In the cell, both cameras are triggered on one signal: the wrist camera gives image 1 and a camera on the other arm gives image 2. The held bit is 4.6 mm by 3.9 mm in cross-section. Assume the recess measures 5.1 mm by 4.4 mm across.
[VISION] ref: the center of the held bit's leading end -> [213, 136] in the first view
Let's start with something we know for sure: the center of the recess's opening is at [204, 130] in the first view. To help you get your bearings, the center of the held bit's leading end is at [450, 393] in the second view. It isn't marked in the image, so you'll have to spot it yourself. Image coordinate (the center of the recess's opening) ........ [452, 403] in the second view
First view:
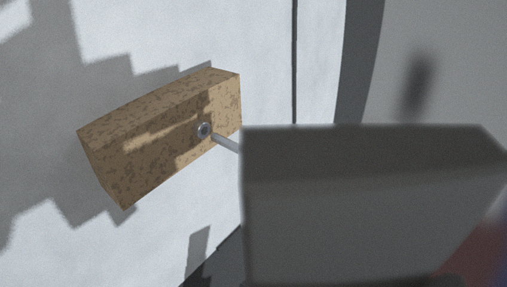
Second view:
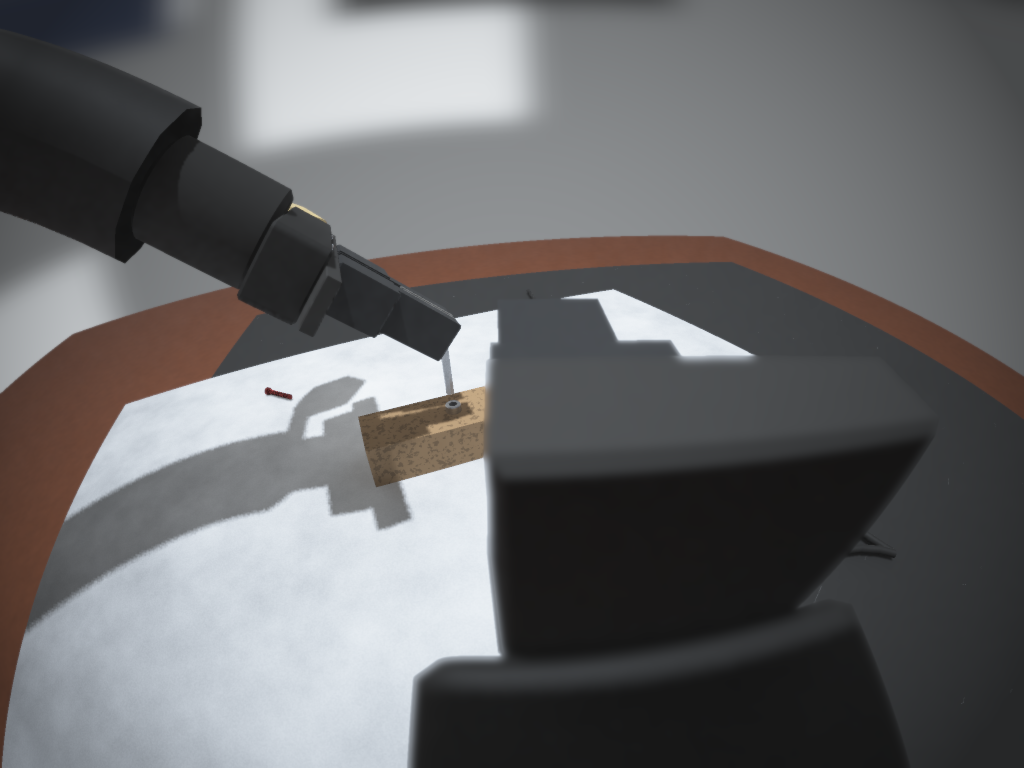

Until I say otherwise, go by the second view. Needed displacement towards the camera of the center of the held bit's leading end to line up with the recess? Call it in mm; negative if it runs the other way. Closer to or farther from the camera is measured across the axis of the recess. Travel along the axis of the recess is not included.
-0.1

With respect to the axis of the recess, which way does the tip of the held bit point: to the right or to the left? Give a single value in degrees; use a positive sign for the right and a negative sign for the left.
1.1

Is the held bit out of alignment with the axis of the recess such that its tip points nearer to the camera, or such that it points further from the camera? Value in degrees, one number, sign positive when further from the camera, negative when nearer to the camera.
0.4

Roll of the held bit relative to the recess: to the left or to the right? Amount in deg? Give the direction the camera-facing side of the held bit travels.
Can't tell exactly from this view: somewhere between 8.0° left and 21.0° right. A closer look or another angle would help.
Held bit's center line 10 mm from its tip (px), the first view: [228, 143]
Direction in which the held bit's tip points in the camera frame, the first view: [-0.78, -0.36, 0.51]
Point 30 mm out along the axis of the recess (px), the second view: [447, 354]
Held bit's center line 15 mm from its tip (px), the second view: [446, 368]
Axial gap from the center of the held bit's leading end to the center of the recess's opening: 6.9 mm
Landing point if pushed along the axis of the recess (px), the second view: [451, 404]
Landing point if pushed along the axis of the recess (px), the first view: [203, 131]
